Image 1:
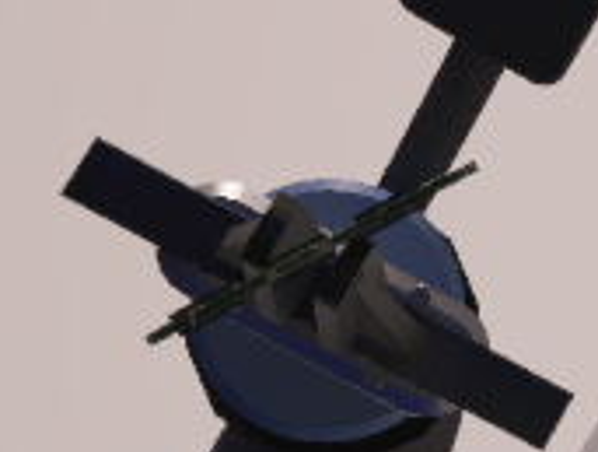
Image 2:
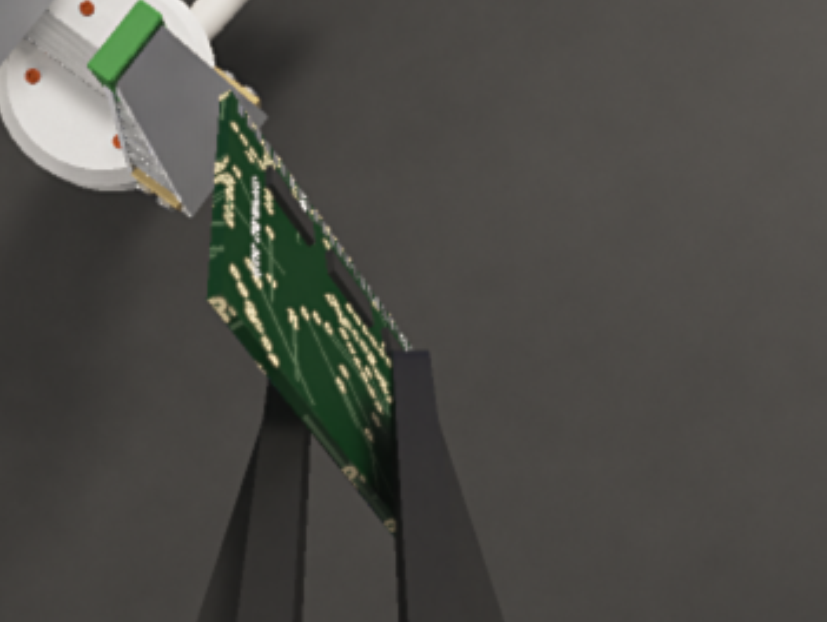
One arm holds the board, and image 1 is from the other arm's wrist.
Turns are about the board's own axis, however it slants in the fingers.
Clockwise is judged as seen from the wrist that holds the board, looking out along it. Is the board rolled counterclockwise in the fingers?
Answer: Yes
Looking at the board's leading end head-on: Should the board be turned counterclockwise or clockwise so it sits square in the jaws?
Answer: Counterclockwise
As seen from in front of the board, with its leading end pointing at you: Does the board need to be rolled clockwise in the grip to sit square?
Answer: No
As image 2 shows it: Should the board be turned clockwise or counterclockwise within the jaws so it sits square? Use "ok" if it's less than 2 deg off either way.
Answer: Clockwise
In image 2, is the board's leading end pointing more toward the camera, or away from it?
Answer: Away
